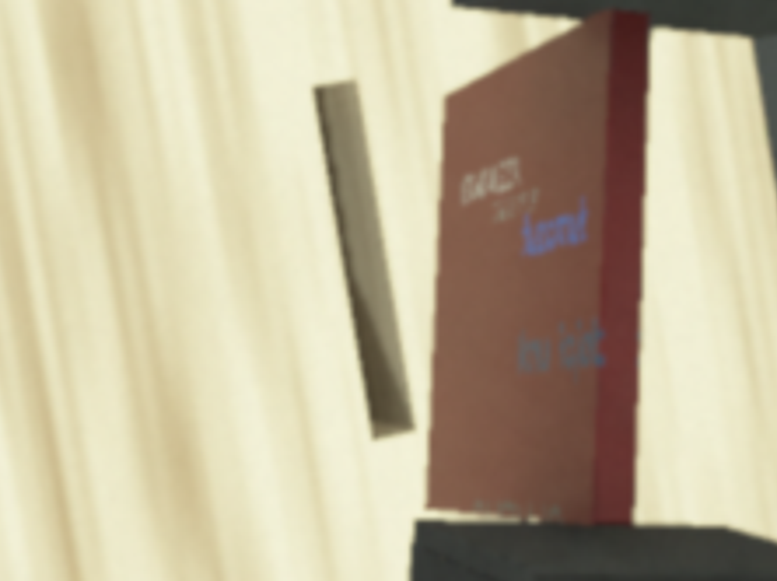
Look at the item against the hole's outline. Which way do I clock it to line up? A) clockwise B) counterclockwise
B

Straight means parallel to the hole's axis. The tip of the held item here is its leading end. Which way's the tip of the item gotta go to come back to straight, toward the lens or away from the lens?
Toward

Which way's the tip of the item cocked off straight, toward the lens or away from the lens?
Away

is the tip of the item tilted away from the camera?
yes

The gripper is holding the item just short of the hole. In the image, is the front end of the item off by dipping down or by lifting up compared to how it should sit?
down

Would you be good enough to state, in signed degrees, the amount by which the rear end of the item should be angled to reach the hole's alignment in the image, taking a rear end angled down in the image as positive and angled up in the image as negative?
+5°

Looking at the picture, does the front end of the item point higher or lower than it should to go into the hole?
lower

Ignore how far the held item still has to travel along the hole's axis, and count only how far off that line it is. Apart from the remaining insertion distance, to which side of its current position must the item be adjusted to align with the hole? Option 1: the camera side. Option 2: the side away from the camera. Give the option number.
2

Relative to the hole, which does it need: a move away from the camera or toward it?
away

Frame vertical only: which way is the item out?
Toward the bottom
